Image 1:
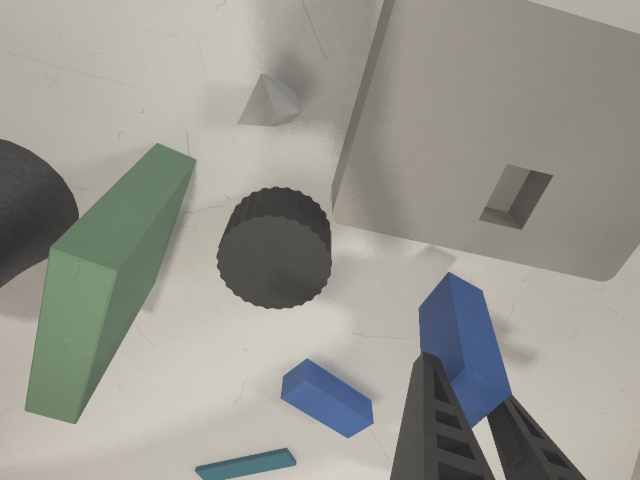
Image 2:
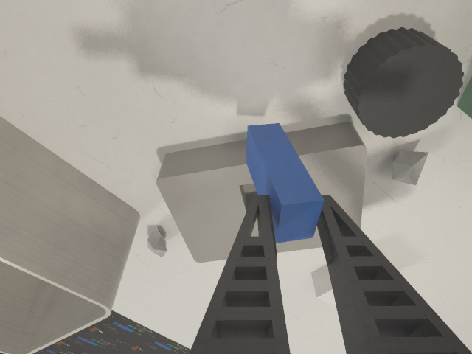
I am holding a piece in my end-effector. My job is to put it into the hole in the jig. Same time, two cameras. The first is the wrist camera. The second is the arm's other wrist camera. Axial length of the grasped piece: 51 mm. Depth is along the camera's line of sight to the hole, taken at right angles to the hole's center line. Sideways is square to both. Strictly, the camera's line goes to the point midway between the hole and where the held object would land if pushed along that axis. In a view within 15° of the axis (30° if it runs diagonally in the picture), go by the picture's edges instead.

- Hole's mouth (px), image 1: (514, 198)
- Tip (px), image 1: (449, 299)
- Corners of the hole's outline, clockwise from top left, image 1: (507, 163), (553, 175), (521, 230), (478, 220)
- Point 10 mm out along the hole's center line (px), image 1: (526, 211)
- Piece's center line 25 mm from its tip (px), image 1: (456, 341)
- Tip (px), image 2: (261, 142)
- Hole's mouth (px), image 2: (257, 197)
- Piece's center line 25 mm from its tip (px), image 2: (277, 176)
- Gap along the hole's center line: 8.1 mm
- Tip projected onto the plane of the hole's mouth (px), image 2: (260, 133)
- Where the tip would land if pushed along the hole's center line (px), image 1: (444, 286)

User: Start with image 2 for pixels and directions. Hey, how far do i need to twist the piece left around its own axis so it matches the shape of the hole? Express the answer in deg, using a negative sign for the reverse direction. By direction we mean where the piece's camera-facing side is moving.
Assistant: 13.0

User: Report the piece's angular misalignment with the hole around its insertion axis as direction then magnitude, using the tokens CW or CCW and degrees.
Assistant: CW 13.0

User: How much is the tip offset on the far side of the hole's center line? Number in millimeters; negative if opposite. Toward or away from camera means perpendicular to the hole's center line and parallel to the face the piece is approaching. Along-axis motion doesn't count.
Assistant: -43.4

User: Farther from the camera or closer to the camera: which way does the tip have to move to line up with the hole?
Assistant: Farther

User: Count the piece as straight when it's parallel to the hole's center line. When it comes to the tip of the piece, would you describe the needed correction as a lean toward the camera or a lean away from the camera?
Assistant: Away

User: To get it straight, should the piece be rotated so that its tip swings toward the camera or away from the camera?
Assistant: Away from the camera

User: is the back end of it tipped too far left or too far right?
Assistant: right

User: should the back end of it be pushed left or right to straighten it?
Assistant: left

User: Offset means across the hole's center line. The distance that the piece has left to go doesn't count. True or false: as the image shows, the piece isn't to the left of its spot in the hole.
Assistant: True

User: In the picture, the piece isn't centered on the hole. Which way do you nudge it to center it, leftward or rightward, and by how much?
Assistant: Leftward, 5.2 mm

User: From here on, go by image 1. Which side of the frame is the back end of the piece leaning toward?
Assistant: Left

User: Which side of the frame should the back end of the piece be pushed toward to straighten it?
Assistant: Right

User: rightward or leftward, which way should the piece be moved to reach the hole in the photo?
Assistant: rightward

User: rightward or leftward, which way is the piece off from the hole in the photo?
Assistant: leftward
